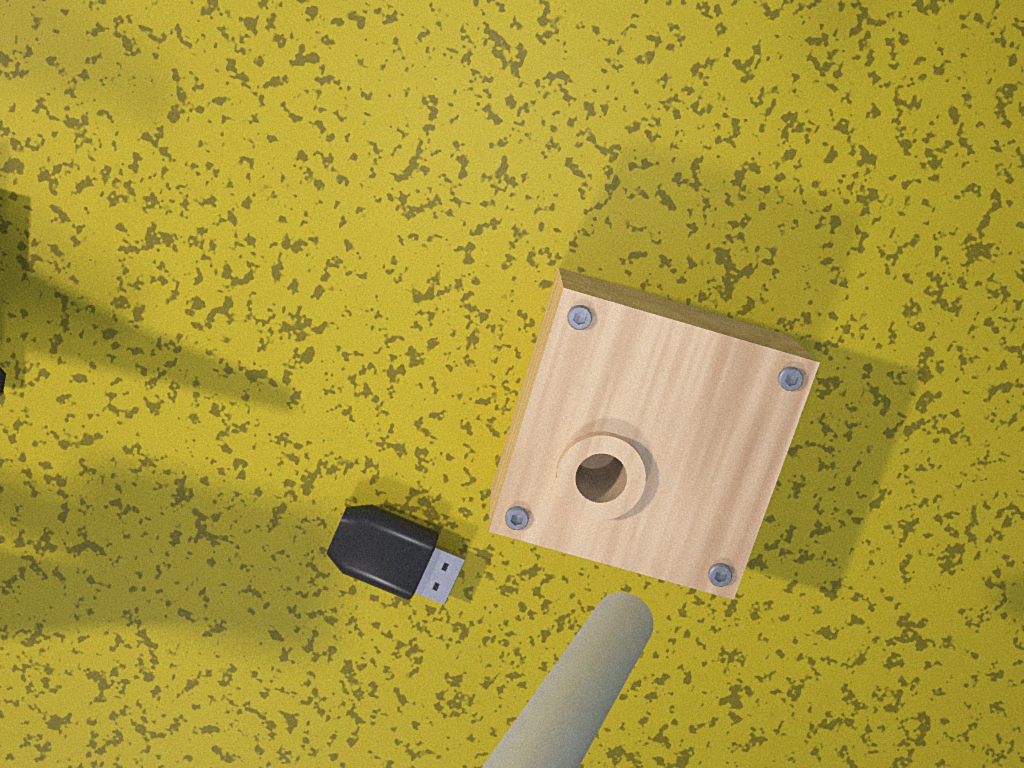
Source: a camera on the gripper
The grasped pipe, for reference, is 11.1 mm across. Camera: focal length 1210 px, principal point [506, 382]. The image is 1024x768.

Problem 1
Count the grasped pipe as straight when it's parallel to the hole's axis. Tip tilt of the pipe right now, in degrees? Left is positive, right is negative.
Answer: -17°

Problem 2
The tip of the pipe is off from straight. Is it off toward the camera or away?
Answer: away

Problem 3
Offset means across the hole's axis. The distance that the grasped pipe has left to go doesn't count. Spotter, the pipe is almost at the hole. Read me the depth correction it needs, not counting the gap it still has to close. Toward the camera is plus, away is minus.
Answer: +5 mm

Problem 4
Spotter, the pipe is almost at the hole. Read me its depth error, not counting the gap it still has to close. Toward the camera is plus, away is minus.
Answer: -5 mm

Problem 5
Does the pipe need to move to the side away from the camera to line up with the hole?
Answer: No

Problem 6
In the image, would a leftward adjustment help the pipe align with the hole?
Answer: No

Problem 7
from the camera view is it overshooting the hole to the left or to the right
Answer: to the left

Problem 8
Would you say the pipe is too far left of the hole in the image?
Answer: Yes
